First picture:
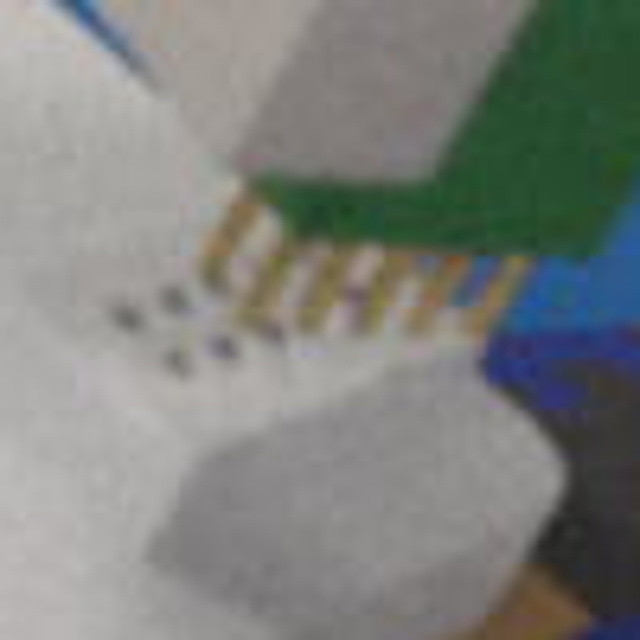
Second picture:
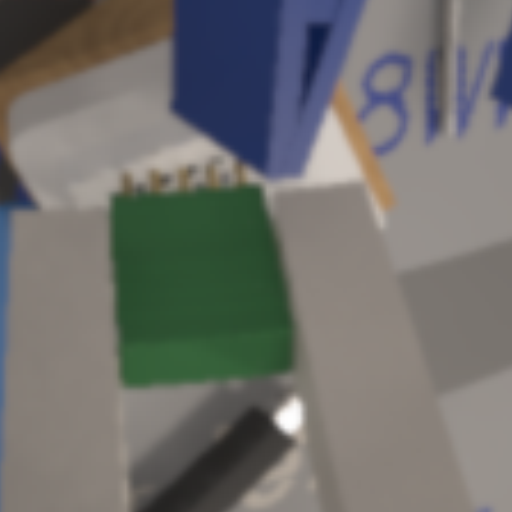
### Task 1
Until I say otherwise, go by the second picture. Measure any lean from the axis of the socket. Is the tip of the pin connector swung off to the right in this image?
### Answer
Yes.
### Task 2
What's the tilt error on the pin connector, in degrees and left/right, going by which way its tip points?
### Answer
5° right
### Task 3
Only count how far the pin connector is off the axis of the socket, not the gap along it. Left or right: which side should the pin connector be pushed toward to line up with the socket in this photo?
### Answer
left
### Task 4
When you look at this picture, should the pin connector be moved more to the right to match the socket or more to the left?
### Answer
left
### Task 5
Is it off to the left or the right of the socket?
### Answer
right
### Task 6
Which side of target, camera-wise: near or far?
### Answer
Near.
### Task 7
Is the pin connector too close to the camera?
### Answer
Yes.
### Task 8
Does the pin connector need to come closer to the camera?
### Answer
No.
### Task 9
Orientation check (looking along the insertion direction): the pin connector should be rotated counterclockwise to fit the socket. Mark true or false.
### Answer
True
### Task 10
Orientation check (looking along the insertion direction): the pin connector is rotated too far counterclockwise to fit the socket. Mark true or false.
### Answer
False
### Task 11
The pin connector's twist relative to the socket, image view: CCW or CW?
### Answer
CW
